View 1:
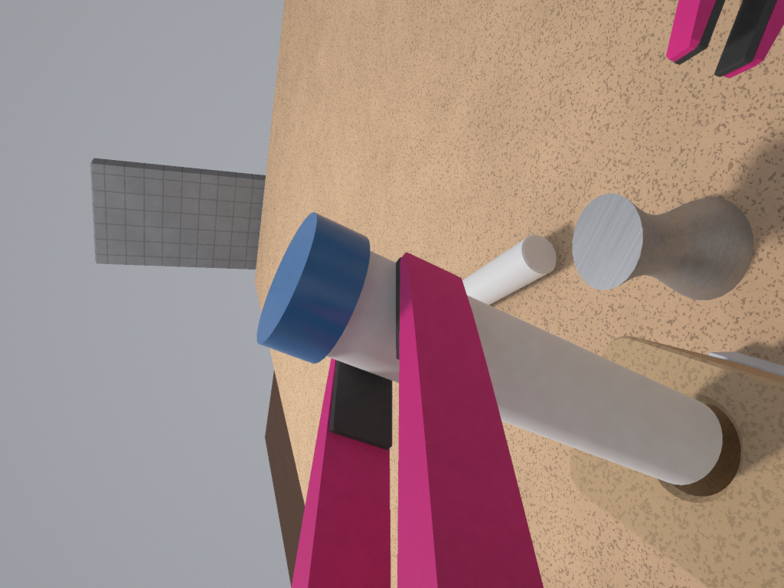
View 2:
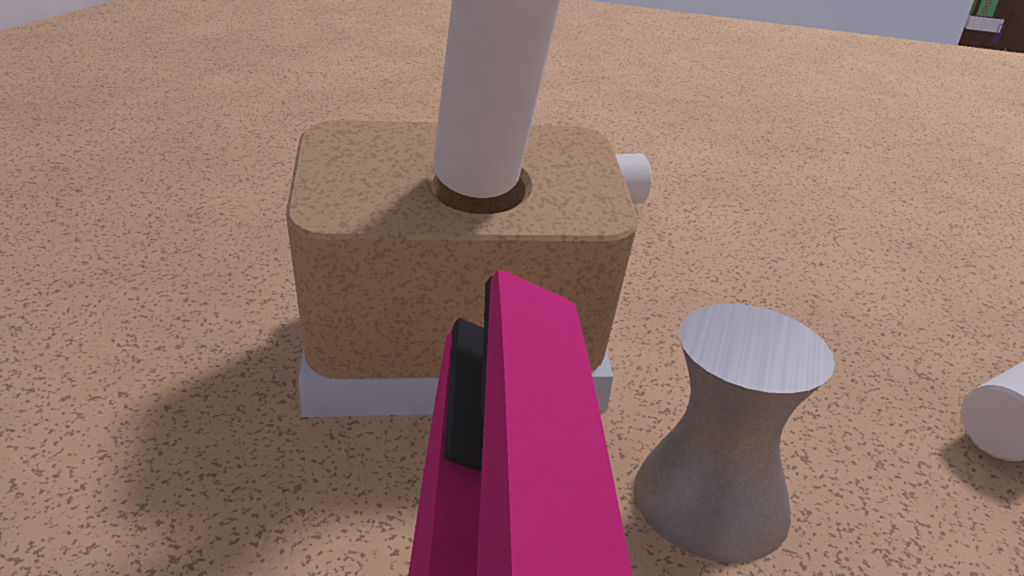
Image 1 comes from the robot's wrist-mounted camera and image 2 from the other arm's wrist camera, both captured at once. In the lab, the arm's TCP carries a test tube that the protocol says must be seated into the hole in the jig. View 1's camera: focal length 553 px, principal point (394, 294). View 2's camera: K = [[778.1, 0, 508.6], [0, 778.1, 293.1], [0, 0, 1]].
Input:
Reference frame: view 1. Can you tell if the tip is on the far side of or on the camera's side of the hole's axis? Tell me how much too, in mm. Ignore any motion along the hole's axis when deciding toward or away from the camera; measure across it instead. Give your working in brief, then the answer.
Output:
View 1: tip at (682, 441), hole at (690, 446)
View 2: tip at (476, 168), hole at (479, 181)
Let g be the gap along the axis, d the offset away from view 1's camera, and s the offset downward in view 1
s ≈ -1.2 mm
In view 1 it looks 2.2 mm out along the axis: 0.6 g + 0.8 d = 2.2
In view 2 it looks -1.2 mm across the axis (right is positive): 0.92 d - 0.39 s = -1.2
Solving: g = 6.1 mm, d = -1.8 mm
Answer: 1.8 mm to the camera's side
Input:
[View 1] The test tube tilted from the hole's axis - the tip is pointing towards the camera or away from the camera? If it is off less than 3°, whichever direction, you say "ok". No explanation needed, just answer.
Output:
ok
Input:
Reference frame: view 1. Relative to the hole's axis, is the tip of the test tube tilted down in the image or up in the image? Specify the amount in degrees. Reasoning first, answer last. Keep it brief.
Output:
Tip at (682, 441)
50 mm back along its center line: (563, 392)
If it were straight, that would be at (560, 422)
The difference has a component of 30.9 px up in the image
At about 3.6 px/mm, that's 30.9 / 3.6 = 8.6 mm
Its rear end leans asin(8.6 / 50) = 10° that way, so its tip points down in the image
Answer: 10° down
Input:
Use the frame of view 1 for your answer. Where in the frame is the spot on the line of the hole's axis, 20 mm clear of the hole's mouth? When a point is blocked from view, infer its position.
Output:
(646, 439)
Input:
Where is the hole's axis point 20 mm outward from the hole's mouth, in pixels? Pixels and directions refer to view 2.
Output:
(483, 126)
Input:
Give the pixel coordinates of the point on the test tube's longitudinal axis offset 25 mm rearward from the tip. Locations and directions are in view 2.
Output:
(487, 104)
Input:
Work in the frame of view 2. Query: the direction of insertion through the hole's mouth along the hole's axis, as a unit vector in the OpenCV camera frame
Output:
[-0.09, 0.73, 0.68]
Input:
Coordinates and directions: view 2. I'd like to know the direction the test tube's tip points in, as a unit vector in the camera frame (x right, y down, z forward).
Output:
[-0.16, 0.61, 0.78]
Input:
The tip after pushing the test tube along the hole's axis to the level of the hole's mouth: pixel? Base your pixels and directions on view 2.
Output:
(475, 184)
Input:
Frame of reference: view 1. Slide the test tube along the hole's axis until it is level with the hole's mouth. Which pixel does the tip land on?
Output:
(695, 443)
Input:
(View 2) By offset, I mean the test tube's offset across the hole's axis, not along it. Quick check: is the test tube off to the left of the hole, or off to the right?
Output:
It's off to the left.
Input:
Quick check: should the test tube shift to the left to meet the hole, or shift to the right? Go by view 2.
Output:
It should shift to the right.
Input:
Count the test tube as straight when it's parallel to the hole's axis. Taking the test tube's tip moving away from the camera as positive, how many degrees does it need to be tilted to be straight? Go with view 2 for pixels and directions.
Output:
-9°
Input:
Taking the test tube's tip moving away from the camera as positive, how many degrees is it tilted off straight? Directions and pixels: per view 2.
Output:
9°
